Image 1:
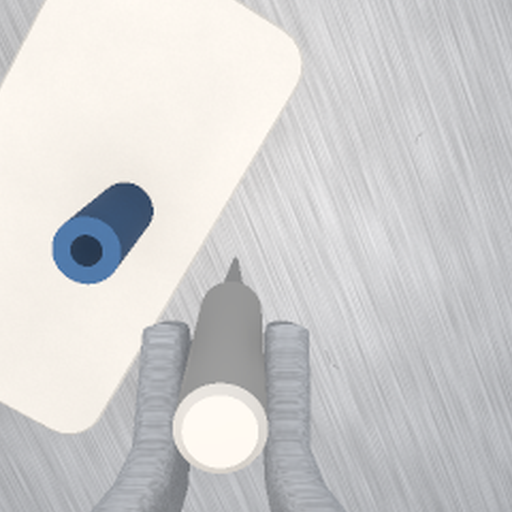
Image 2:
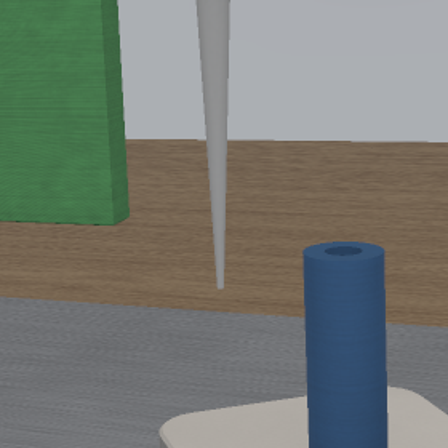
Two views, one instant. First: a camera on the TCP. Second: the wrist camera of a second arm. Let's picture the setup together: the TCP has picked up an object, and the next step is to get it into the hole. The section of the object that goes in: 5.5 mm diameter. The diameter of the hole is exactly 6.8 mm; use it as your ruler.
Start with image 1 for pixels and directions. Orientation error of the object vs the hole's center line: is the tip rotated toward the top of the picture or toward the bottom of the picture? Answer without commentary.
Down
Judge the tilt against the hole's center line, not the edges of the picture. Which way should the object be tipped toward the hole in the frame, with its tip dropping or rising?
rising
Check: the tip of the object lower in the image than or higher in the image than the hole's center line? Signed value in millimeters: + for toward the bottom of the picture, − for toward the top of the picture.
+2.0
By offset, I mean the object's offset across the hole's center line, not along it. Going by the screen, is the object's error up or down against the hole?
The error is down on the screen.
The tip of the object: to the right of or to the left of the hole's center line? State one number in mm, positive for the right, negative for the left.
+31.3
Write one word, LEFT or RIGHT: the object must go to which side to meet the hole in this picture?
LEFT
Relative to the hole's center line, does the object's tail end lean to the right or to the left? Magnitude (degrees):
2° right
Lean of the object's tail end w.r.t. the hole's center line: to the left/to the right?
Right
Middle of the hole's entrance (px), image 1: (86, 250)
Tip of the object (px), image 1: (235, 260)
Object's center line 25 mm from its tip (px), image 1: (233, 281)
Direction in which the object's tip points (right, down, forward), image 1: [-0.04, -0.22, 0.97]
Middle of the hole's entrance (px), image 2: (343, 250)
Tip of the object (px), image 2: (220, 287)
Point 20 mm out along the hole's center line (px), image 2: (340, 140)
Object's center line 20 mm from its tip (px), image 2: (217, 168)
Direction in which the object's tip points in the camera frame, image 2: [0.04, 0.97, 0.23]
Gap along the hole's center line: 0.2 mm
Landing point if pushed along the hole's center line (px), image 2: (220, 288)
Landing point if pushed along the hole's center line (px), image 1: (235, 259)
